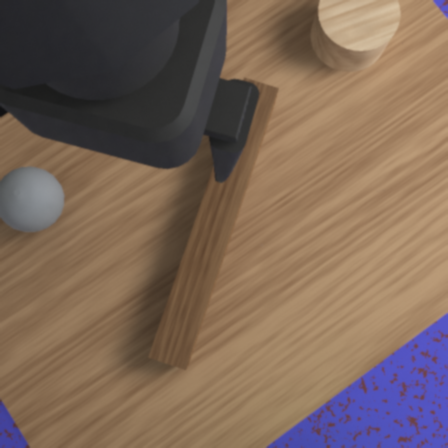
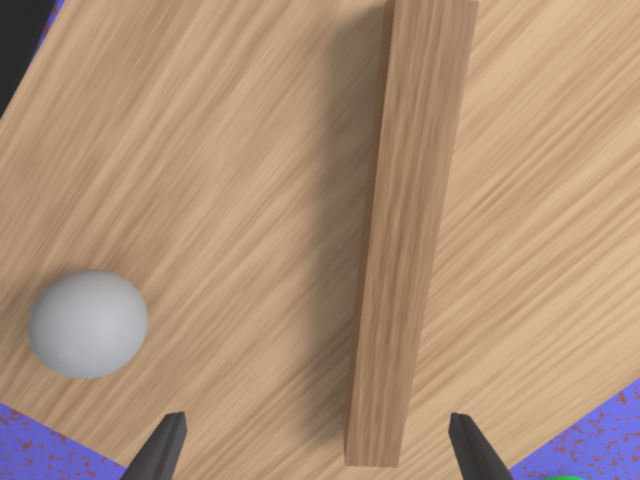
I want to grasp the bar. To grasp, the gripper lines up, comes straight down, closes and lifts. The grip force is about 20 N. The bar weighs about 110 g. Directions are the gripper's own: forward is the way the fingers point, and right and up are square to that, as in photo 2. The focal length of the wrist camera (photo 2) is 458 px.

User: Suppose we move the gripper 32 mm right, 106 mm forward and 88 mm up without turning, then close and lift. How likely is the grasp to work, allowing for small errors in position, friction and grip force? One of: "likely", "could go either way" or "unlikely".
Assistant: likely

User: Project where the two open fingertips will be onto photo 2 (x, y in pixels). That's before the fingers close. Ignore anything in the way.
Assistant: (316, 37) and (487, 38)

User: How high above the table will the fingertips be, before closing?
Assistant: 10 mm
